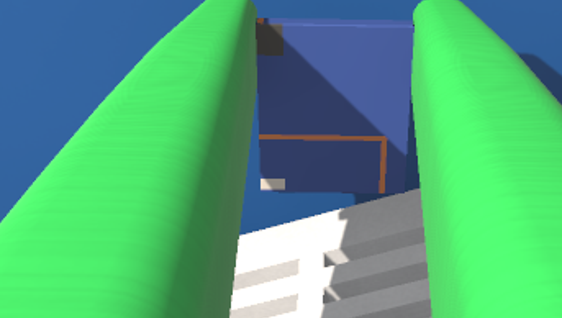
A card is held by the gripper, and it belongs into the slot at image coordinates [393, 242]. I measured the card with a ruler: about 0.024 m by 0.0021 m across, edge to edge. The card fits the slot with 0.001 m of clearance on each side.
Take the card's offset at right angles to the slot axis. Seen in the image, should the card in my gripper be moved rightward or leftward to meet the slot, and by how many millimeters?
Rightward, 6 mm
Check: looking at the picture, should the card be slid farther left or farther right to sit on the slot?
Farther right
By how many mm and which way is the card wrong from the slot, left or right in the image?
6 mm left
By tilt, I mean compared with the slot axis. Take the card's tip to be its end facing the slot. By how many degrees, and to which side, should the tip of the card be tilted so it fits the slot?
20° to the right
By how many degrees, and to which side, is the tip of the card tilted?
20° to the left
